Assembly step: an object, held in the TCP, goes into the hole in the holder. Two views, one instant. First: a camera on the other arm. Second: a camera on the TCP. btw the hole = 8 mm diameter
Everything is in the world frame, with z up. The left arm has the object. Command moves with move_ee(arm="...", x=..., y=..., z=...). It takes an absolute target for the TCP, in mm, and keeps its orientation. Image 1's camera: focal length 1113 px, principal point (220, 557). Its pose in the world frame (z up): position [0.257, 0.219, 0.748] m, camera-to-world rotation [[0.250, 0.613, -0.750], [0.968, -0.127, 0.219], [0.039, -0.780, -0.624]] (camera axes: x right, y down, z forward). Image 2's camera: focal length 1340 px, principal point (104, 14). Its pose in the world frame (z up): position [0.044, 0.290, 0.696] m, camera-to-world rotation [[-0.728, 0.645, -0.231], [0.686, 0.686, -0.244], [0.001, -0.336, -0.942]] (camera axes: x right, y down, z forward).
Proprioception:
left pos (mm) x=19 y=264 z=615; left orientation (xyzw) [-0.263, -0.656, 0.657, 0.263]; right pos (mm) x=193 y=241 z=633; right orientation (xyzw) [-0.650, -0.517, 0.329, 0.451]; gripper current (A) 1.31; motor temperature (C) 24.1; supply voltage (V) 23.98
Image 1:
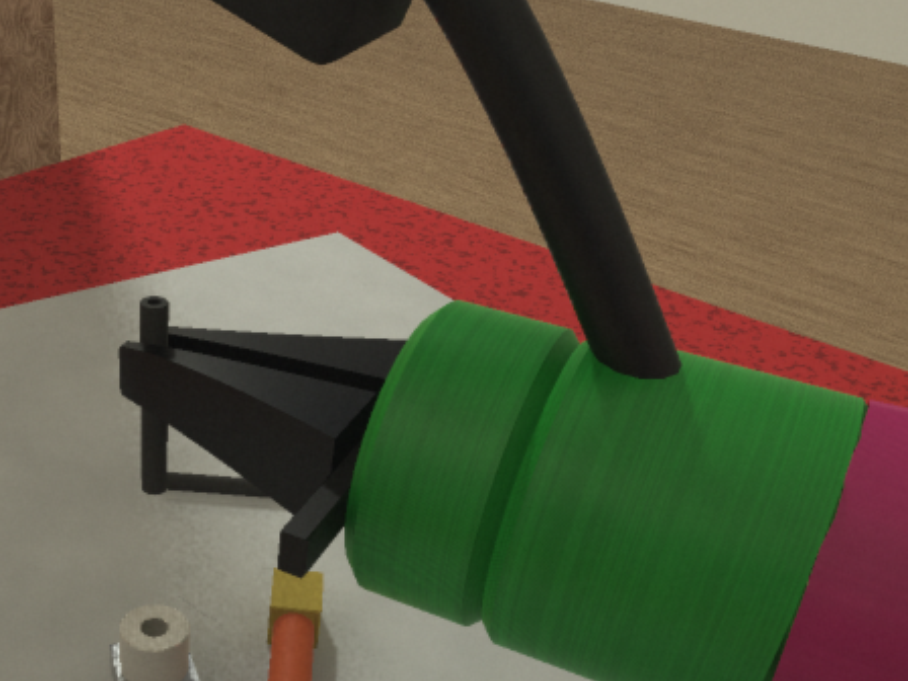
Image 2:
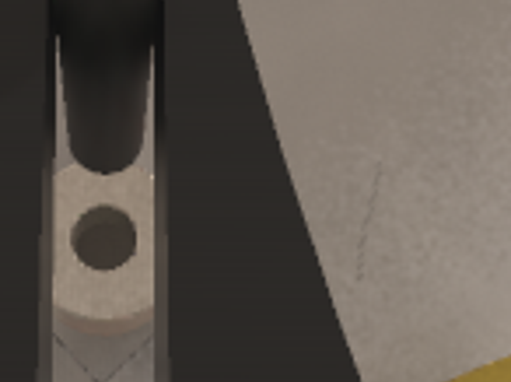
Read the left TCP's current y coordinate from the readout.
264 mm
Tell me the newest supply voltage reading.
23.98 V
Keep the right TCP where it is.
move_ee(arm="right", x=193, y=241, z=633)
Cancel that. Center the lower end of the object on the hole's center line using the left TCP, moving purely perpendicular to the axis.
move_ee(arm="left", x=19, y=264, z=615)
